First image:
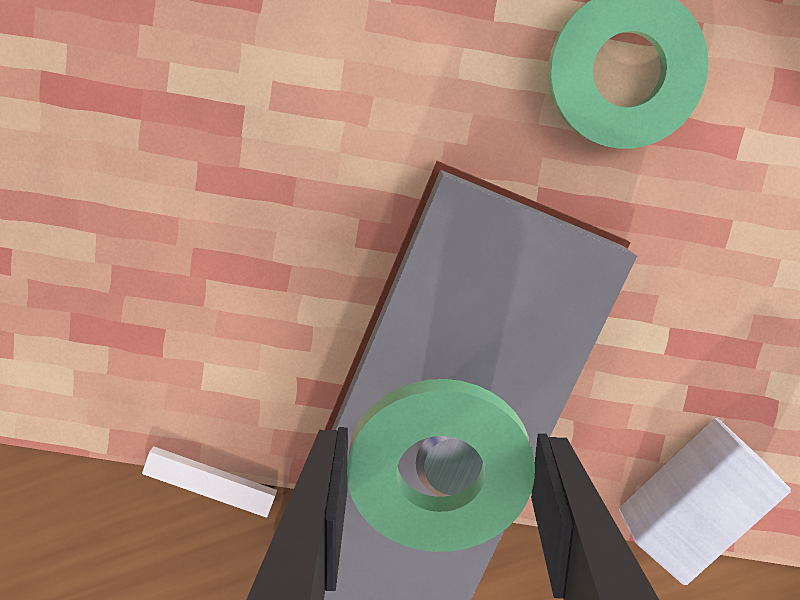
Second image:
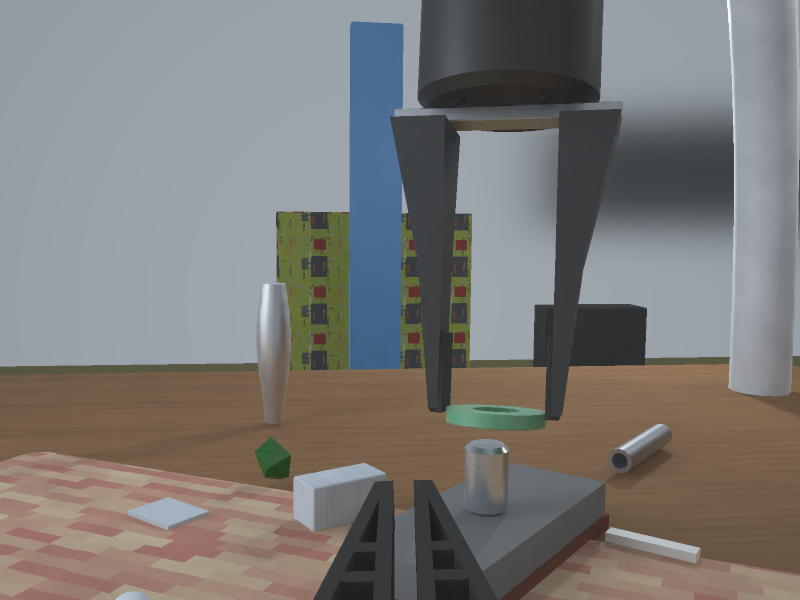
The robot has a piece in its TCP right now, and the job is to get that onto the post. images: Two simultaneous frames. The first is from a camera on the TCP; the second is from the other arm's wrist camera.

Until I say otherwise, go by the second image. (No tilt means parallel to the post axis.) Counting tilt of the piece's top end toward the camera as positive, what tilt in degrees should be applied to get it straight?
8°

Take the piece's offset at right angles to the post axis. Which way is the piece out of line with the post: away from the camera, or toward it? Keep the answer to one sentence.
It is out of line toward the camera.

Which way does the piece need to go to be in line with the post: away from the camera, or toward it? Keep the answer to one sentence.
It needs to go away from the camera.

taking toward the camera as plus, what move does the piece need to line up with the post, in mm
-7.0 mm

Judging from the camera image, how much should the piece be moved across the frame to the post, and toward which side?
3.3 mm toward the left
